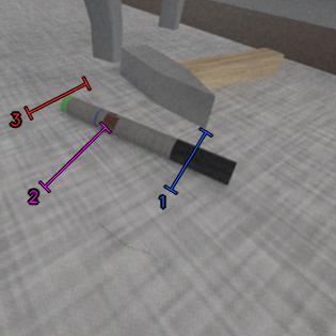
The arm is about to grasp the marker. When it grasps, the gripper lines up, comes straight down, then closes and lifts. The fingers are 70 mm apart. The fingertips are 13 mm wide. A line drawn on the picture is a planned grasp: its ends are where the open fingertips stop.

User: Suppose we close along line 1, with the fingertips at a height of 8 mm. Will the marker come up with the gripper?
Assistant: Yes
